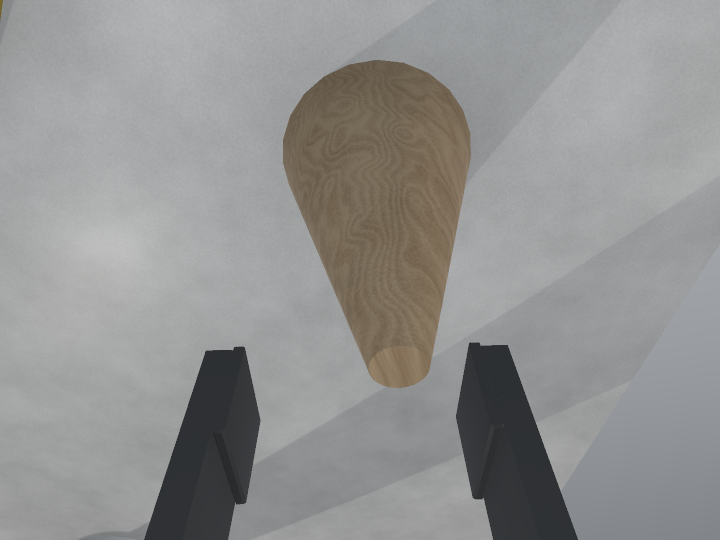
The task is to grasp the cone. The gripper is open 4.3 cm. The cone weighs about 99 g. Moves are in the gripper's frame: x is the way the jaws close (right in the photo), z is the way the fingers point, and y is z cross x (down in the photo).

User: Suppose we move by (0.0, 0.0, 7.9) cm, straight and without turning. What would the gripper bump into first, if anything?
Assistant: The cone

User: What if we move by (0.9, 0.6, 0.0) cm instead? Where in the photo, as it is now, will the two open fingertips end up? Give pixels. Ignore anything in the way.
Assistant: (300, 403) and (500, 400)

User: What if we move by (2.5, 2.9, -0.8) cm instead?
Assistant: (373, 493) and (560, 490)

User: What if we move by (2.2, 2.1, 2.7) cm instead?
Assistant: (360, 355) and (514, 352)

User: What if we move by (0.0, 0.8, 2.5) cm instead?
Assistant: (273, 327) and (439, 325)

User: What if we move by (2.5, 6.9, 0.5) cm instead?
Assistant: (372, 519) and (514, 516)

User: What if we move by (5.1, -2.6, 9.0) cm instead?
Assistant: (445, 109) and (577, 107)

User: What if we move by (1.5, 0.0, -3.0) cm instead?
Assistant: (319, 531) and (591, 525)

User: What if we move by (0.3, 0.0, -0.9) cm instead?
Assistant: (260, 419) and (483, 415)
